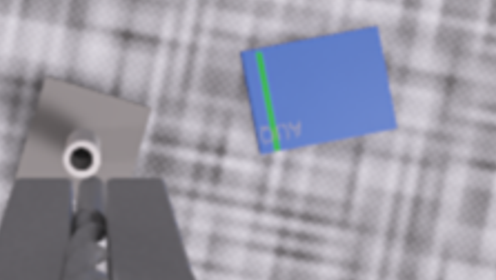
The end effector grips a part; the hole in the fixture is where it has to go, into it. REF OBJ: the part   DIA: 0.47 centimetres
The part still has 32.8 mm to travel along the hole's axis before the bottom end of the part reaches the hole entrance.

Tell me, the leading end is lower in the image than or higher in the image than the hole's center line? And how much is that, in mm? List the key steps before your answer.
Leading end at [91, 189], hole at [81, 159]
Gap along the axis ≈ 32.8 mm
Pushed straight in, it lands at [92, 161]
Its miss has a component of 2.1 px toward the bottom of the picture
Scale that way ≈ 4.93 px/mm
Offset = 2.1 / 4.93 = 0.4 mm
Answer: Lower, 0.4 mm
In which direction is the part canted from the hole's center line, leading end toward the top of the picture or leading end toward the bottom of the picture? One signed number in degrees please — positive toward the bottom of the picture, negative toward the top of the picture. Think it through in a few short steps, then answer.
Leading end at [91, 189]
50 mm back along its center line: [87, 258]
If it were straight, that would be at [89, 267]
The difference has a component of 9.4 px toward the top of the picture
At about 8.94 px/mm, that's 9.4 / 8.94 = 1.1 mm
Its tail end leans asin(1.1 / 50) = 1° that way, so its leading end points toward the bottom of the picture
Answer: 1
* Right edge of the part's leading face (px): [103, 189]
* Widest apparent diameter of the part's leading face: 23 px
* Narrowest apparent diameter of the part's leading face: 22 px
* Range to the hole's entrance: 18.6 cm
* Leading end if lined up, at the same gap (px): [77, 186]
